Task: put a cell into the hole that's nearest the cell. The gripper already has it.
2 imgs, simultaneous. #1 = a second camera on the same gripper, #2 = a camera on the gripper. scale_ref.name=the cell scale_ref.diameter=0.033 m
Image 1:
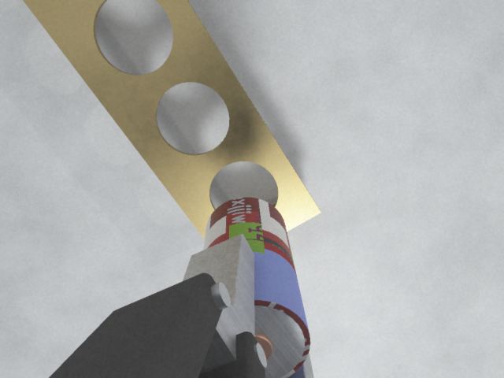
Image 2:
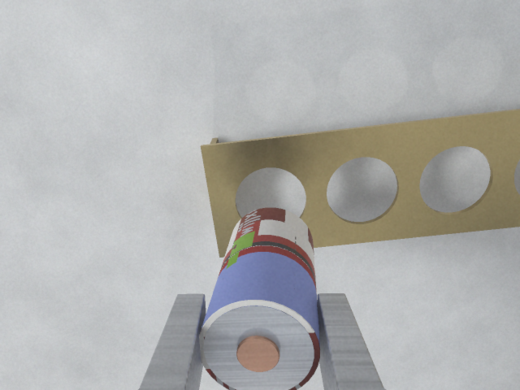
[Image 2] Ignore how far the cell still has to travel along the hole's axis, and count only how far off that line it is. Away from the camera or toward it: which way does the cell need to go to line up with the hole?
toward
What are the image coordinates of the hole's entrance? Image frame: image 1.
(243, 194)
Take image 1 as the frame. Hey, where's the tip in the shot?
(245, 232)
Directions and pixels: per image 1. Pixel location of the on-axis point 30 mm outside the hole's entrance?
(242, 219)
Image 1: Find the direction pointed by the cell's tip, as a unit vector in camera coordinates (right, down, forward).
[-0.04, -0.43, 0.90]
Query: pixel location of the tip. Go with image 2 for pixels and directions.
(271, 245)
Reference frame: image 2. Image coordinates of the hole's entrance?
(270, 201)
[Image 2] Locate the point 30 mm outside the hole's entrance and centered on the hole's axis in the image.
(272, 228)
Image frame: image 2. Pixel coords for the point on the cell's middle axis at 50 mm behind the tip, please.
(261, 325)
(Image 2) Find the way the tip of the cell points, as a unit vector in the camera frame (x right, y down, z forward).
[0.08, -0.36, 0.93]
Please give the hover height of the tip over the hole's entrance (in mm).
42 mm
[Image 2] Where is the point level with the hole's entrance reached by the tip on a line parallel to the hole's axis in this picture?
(269, 204)
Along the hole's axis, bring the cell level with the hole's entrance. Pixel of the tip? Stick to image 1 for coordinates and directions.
(247, 194)
